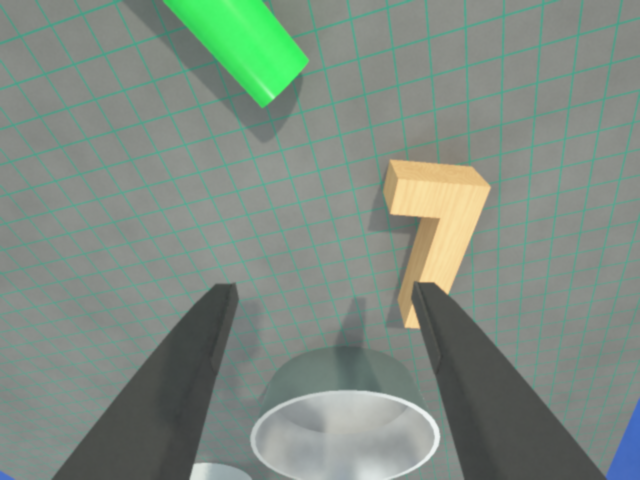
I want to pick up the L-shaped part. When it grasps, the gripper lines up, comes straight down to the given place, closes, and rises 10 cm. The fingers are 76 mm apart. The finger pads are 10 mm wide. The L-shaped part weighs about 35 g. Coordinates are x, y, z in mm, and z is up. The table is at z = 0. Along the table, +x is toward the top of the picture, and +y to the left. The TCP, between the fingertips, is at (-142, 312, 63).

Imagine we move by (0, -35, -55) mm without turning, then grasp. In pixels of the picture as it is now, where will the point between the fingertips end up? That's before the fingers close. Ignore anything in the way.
(385, 223)

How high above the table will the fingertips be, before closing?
8 mm

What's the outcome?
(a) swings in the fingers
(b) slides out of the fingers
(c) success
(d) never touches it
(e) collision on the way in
e
